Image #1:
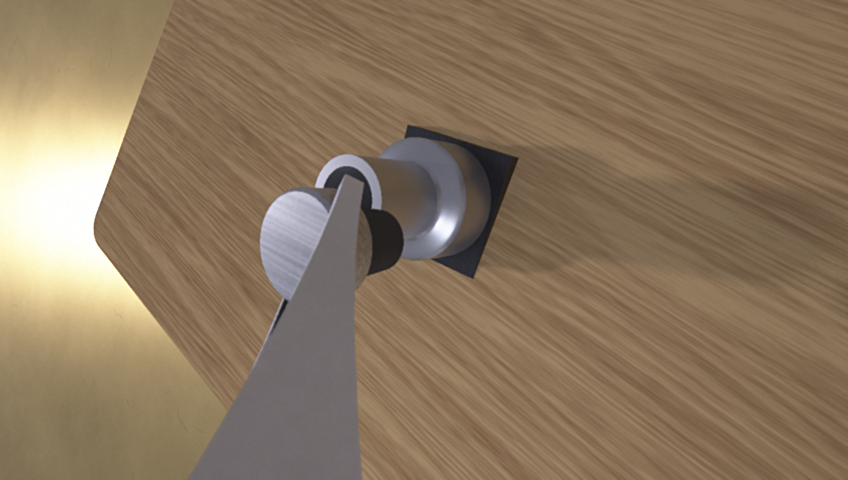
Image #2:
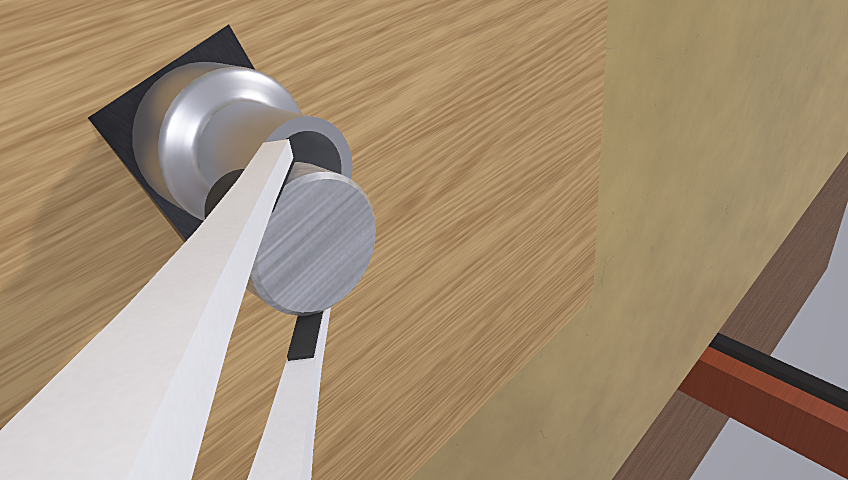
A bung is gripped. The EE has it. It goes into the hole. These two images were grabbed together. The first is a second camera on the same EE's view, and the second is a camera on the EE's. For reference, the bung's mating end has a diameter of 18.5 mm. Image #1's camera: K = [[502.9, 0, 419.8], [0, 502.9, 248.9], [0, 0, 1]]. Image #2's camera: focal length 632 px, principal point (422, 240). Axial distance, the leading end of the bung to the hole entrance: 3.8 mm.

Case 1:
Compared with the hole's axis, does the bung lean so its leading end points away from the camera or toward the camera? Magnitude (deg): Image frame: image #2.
toward, 1°

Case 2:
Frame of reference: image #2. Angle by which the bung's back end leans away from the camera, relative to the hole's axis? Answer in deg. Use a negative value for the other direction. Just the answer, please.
1

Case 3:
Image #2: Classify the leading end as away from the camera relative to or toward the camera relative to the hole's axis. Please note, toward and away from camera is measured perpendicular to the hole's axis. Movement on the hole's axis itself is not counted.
toward

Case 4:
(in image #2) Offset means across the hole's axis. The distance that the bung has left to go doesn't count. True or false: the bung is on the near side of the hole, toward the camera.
True
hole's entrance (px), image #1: (346, 199)
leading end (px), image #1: (378, 240)
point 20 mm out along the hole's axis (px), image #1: (291, 200)
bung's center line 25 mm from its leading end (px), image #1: (308, 246)
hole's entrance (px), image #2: (306, 173)
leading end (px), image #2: (242, 207)
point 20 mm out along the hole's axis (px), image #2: (359, 192)
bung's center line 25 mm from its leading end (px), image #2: (309, 241)
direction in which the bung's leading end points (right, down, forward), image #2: [-0.67, -0.27, 0.69]
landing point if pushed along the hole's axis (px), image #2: (233, 203)
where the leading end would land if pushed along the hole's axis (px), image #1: (387, 239)
